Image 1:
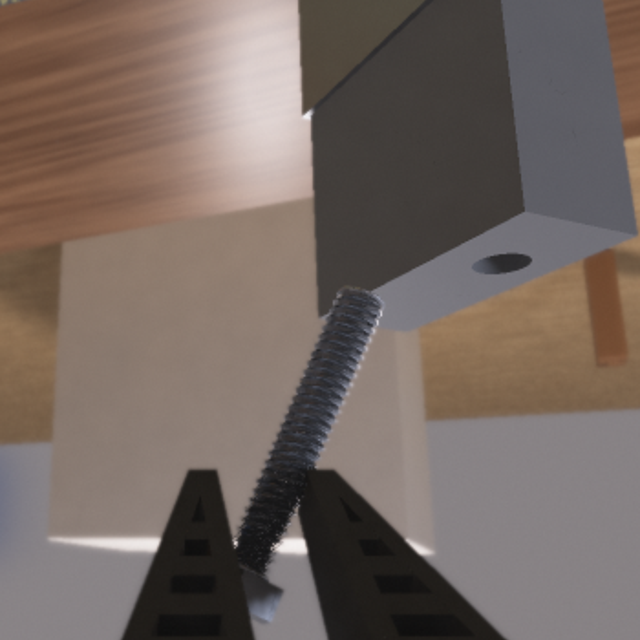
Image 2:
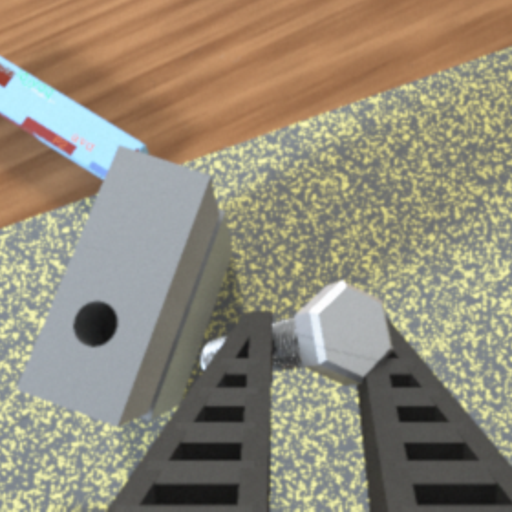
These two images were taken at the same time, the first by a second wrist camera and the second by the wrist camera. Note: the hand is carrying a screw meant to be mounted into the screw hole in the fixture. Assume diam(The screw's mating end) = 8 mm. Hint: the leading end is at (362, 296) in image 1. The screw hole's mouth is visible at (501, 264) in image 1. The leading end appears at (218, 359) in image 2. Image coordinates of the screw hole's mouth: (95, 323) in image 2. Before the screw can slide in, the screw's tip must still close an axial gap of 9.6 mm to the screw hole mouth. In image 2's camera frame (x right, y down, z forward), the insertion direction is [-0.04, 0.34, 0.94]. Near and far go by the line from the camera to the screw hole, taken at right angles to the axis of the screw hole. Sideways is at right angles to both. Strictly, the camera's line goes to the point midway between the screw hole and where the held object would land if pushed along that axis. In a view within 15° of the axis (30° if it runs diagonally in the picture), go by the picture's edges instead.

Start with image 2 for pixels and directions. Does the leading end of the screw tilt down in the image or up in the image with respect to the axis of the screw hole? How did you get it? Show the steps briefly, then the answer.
Leading end at (218, 359)
50 mm back along its center line: (342, 333)
If it were straight, that would be at (204, 356)
The difference has a component of 24.2 px up in the image
At about 7.35 px/mm, that's 24.2 / 7.35 = 3.3 mm
Its back end leans asin(3.3 / 50) = 4° that way, so its leading end points down in the image
Answer: down

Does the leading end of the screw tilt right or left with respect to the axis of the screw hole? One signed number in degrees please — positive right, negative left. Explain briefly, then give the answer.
Leading end at (218, 359)
50 mm back along its center line: (342, 333)
If it were straight, that would be at (204, 356)
The difference has a component of 138.9 px right
At about 6.96 px/mm, that's 138.9 / 6.96 = 20.0 mm
Its back end leans asin(20.0 / 50) = 24° that way, so its leading end points left
Answer: -24

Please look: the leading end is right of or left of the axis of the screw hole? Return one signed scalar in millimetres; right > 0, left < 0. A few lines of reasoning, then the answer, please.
Leading end at (218, 359), screw hole at (95, 323)
Gap along the axis ≈ 9.6 mm
Pushed straight in, it lands at (220, 360)
Its miss has a component of 126.9 px right
Scale that way ≈ 4.75 px/mm
Offset = 126.9 / 4.75 = 26.7 mm
Answer: 26.7

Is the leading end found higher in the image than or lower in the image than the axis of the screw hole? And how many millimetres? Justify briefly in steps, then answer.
Leading end at (218, 359), screw hole at (95, 323)
Gap along the axis ≈ 9.6 mm
Pushed straight in, it lands at (220, 360)
Its miss has a component of 36.1 px down in the image
Scale that way ≈ 4.98 px/mm
Offset = 36.1 / 4.98 = 7.2 mm
Answer: lower, 7.2 mm

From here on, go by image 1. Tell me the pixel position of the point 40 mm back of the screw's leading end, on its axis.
(264, 524)

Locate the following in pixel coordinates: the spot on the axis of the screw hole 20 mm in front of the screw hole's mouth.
(513, 376)

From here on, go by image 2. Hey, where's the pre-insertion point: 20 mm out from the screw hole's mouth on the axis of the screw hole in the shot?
(75, 318)

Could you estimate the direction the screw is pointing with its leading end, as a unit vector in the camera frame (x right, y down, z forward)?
[-0.43, 0.37, 0.82]

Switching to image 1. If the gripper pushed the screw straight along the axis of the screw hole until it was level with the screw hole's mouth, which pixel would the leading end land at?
(359, 242)
